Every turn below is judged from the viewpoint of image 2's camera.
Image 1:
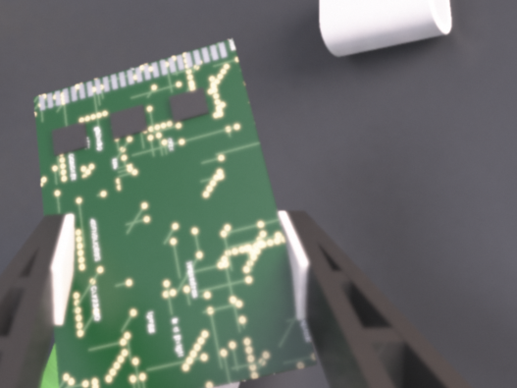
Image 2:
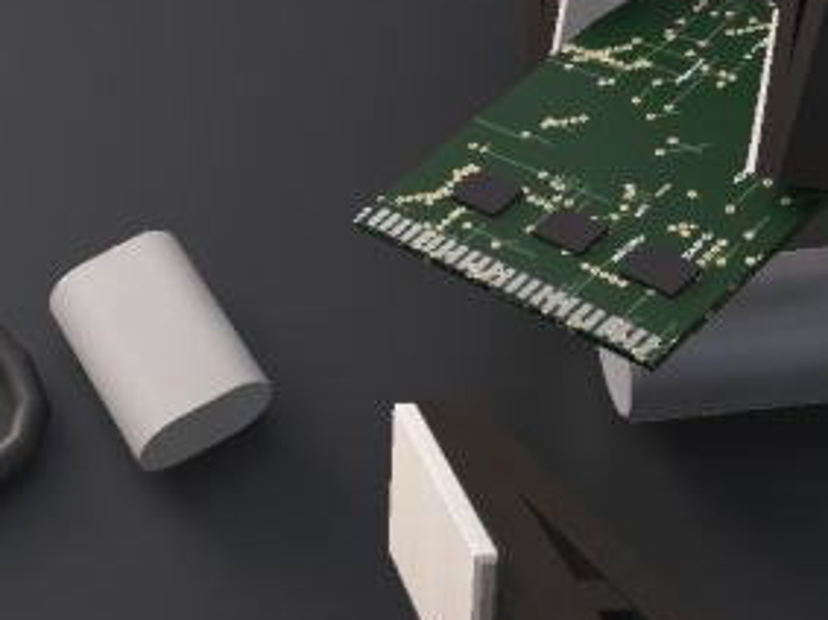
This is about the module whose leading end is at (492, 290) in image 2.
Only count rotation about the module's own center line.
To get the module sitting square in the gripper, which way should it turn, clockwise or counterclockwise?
counterclockwise
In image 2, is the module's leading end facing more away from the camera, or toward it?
toward
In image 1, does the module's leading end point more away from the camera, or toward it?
away
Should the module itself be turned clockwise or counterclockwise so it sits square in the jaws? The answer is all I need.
counterclockwise
